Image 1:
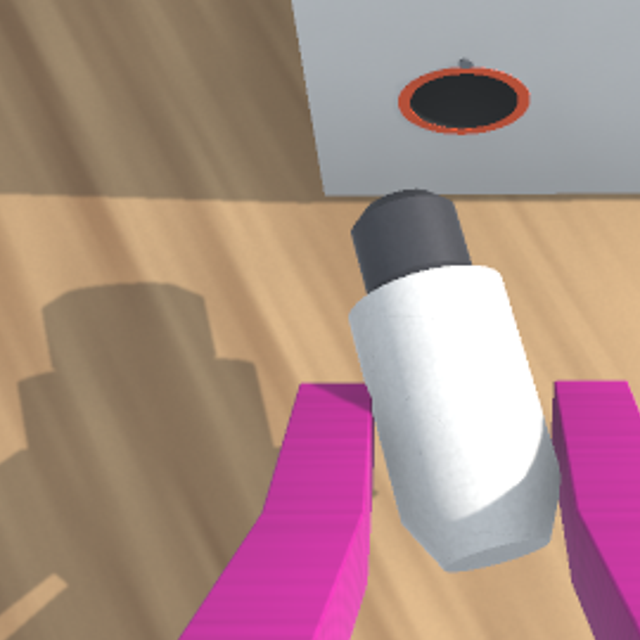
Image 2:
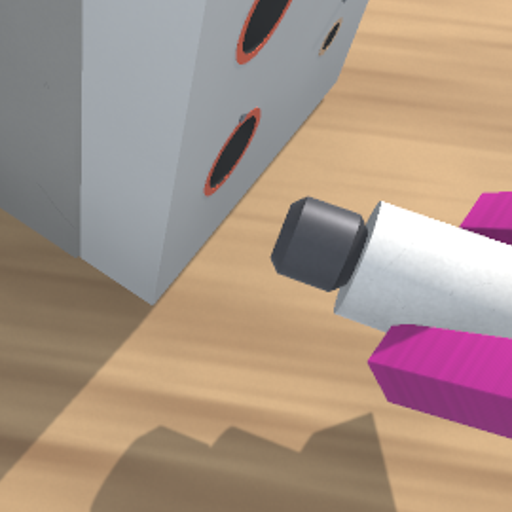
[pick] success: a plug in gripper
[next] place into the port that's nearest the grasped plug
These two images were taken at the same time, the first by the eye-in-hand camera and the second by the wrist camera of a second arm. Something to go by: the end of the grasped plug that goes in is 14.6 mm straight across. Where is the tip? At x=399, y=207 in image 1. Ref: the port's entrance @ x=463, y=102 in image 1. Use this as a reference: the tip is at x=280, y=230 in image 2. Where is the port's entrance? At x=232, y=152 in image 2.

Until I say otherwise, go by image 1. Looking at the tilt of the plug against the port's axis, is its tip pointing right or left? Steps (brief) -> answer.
Tip at x=399, y=207
30 mm back along its center line: x=457, y=413
If it were straight, that would be at x=399, y=420
The difference has a component of 57.8 px right
At about 7.8 px/mm, that's 57.8 / 7.8 = 7.4 mm
Its back end leans asin(7.4 / 30) = 14° that way, so its tip points left
=> Left
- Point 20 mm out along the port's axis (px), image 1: x=466, y=233
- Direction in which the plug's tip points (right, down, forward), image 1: [-0.25, -0.92, 0.32]
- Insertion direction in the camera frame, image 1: [0.00, -0.95, 0.32]
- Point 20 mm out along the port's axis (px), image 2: x=325, y=208
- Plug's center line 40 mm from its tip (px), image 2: x=504, y=310
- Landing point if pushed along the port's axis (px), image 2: x=205, y=184
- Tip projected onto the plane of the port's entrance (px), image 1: x=399, y=102
